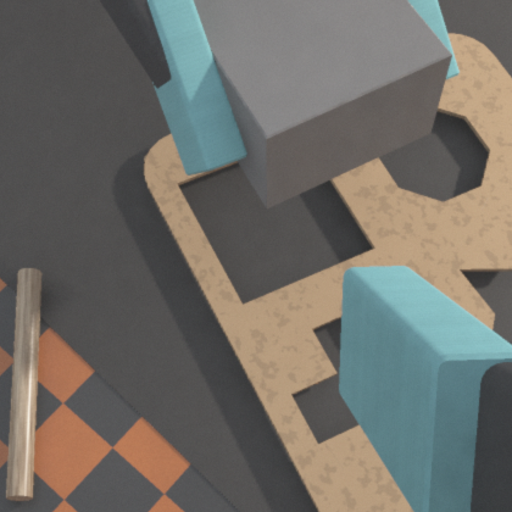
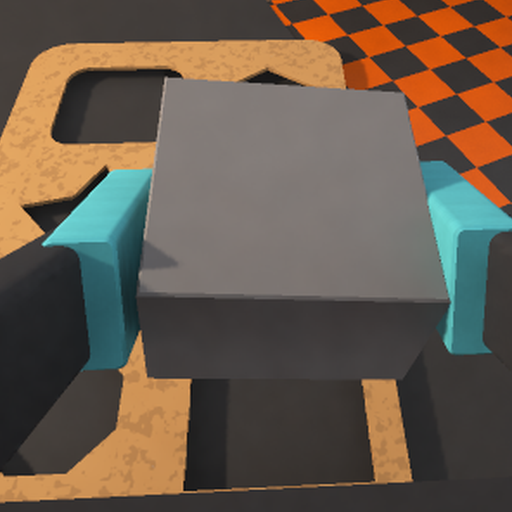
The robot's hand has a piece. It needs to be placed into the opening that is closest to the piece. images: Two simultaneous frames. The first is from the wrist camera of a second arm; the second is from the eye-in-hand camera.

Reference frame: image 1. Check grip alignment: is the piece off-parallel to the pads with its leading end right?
Yes

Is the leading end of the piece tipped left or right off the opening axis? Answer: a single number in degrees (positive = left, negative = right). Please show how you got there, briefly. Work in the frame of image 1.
Leading end at [304, 106]
20 mm back along its center line: [307, 51]
If it were straight, that would be at [319, 52]
The difference has a component of 11.5 px left
At about 4.4 px/mm, that's 11.5 / 4.4 = 2.6 mm
Its tail end leans asin(2.6 / 20) = 7° that way, so its leading end points right
Final answer: -7

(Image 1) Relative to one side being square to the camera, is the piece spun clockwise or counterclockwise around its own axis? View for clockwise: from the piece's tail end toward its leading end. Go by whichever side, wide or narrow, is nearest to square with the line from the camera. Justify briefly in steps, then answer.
Across its leading end, its midline runs from [224, 142] to [382, 71]
Square to the camera, that would run from [215, 103] to [395, 108]
So it's rolled about 31° counterclockwise
Final answer: Counterclockwise

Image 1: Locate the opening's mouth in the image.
[274, 215]

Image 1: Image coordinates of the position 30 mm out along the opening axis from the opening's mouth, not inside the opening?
[289, 161]

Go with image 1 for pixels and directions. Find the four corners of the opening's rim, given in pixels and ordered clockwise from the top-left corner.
[176, 183], [303, 134], [375, 248], [242, 304]

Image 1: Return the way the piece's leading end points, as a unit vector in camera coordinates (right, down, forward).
[0.10, 0.43, 0.90]

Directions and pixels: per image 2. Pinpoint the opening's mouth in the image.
[277, 394]

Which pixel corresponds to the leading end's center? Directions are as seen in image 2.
[274, 269]

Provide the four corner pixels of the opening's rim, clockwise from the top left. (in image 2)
[195, 321], [354, 315], [376, 481], [183, 491]

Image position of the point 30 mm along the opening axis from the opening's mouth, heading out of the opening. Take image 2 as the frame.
[276, 334]

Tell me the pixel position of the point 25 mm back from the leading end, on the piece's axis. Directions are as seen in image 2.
[289, 190]

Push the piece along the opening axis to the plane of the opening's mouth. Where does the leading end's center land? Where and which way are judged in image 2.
[277, 394]

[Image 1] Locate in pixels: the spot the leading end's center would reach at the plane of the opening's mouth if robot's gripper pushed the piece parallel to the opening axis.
[274, 215]
